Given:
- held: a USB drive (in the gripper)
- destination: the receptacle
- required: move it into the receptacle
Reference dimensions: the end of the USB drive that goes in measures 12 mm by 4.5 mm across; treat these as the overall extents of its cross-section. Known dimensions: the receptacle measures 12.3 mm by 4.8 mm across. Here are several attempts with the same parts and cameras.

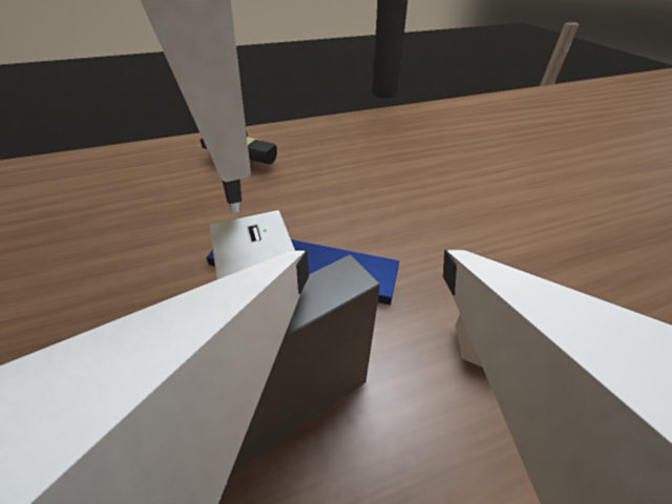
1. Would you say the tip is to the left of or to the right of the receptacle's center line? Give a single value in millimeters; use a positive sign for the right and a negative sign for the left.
-6.7
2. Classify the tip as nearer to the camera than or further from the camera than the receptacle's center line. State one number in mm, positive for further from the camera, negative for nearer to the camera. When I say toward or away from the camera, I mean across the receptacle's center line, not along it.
24.5
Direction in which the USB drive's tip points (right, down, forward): [-0.19, 0.46, 0.87]

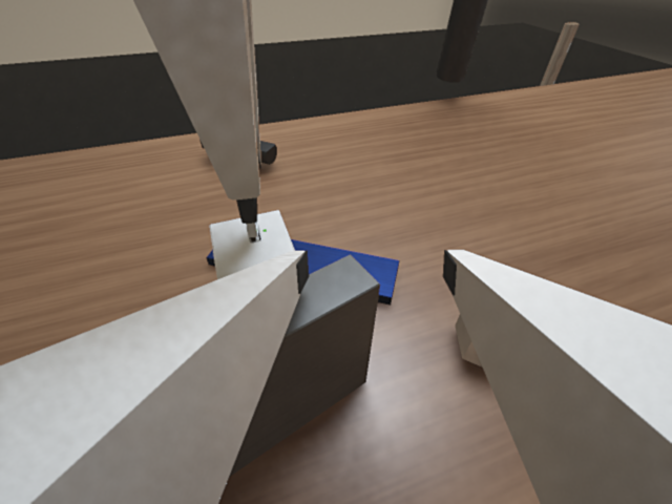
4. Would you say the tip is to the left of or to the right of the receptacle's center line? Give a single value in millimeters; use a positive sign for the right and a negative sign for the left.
0.0
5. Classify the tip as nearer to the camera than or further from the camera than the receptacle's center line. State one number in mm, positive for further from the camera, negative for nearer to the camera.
0.0
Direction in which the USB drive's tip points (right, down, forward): [-0.05, 0.63, 0.77]

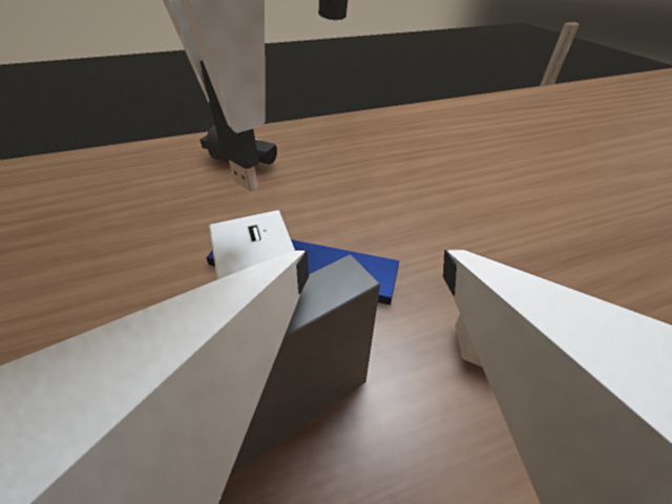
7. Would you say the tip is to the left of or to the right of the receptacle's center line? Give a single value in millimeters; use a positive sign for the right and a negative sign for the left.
0.9
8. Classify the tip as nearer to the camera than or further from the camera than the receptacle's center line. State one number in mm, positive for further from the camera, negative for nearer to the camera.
1.7
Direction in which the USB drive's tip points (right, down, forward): [0.00, 0.72, 0.69]

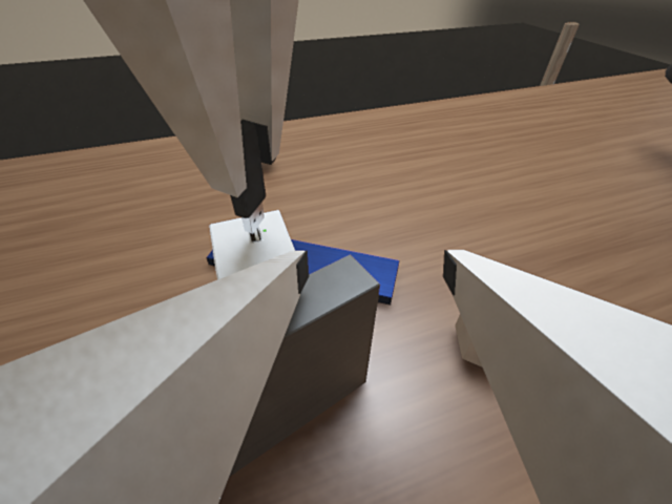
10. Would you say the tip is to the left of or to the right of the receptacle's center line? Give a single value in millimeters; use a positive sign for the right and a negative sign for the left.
1.1
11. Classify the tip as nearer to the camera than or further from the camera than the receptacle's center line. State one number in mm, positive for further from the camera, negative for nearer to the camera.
-0.9
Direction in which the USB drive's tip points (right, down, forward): [-0.04, 0.65, 0.76]

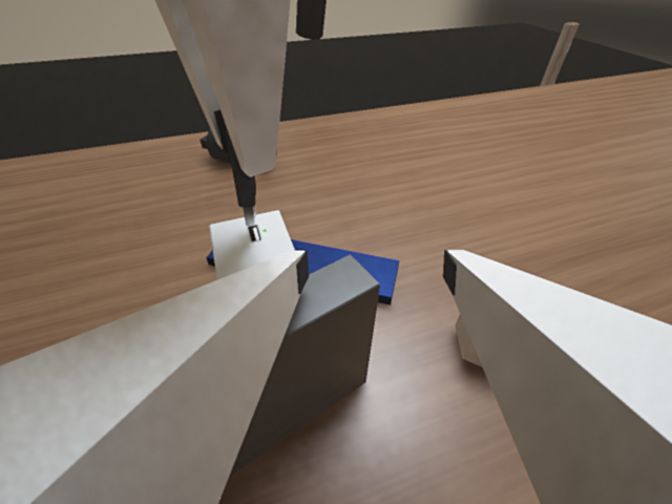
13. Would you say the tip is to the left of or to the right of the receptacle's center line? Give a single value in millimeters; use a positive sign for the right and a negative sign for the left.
0.0
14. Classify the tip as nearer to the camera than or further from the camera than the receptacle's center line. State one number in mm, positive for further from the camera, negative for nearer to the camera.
0.0
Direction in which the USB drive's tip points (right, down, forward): [-0.05, 0.73, 0.68]

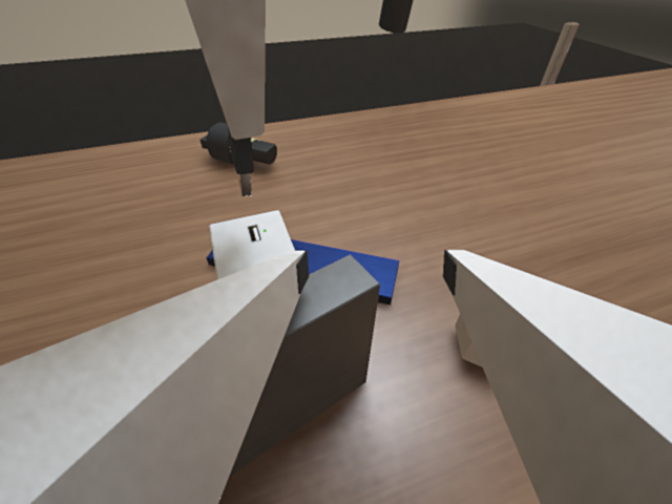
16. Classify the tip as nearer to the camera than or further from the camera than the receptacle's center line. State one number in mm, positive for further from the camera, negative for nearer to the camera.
3.1
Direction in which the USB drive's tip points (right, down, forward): [-0.09, 0.76, 0.65]

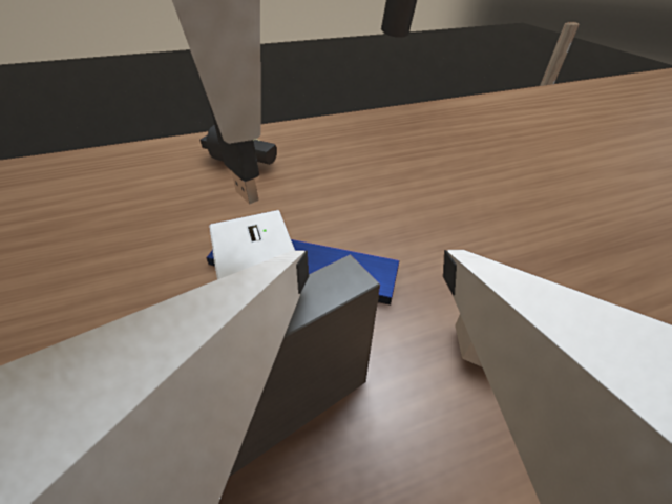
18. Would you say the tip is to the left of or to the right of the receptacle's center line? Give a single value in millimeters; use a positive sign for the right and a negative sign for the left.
0.4
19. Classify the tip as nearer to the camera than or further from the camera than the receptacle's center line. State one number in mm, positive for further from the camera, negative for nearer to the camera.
-10.2
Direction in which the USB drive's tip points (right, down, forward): [0.00, 0.72, 0.69]

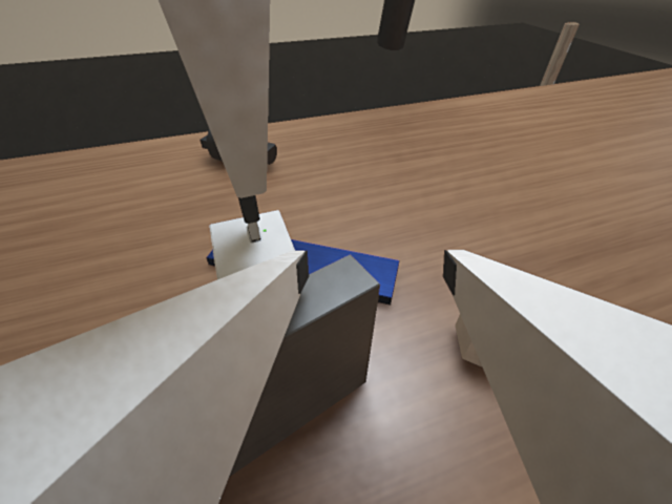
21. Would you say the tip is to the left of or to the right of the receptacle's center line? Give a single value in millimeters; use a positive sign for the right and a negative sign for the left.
0.0
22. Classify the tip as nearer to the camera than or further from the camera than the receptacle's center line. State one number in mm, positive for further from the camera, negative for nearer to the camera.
0.0
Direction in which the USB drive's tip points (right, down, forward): [0.00, 0.72, 0.69]
